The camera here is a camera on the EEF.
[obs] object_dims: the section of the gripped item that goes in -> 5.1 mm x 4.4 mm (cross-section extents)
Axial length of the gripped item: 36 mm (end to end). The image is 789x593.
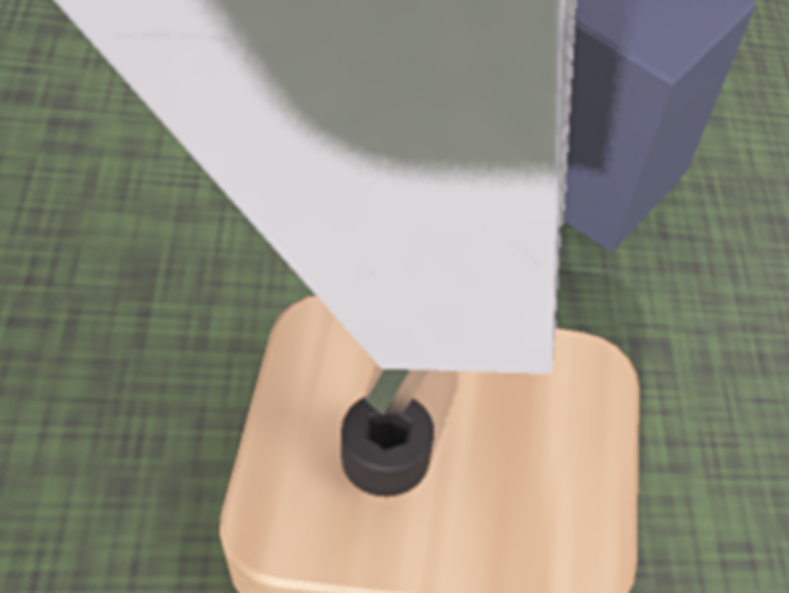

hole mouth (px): [388, 428]
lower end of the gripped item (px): [384, 399]
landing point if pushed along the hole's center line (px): [383, 416]

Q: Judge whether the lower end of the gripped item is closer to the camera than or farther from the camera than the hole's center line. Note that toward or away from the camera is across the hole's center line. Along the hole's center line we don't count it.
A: farther

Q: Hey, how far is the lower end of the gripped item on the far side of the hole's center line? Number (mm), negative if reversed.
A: 1.5

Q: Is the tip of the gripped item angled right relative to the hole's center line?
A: no

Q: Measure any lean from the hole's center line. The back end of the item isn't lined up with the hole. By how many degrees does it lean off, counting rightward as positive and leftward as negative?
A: +18.4°

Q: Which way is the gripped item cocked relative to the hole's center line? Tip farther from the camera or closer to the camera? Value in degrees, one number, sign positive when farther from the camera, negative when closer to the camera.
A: -9.5

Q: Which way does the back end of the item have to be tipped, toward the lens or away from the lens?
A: Toward the lens

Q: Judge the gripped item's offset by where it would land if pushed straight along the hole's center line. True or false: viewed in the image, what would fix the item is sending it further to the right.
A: True
